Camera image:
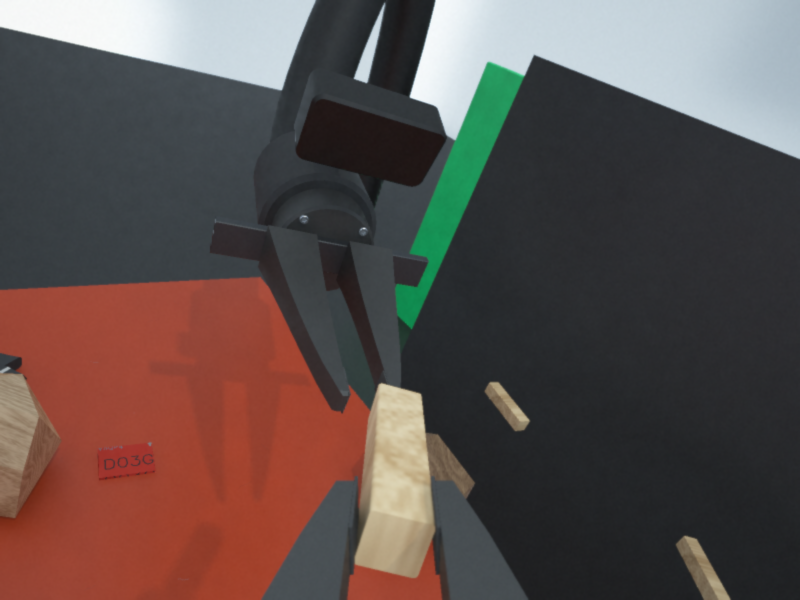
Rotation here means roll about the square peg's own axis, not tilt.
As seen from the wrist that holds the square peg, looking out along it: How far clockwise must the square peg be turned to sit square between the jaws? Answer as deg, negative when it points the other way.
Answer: -16

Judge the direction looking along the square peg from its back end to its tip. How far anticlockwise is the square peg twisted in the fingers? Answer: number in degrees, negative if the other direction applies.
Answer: -16
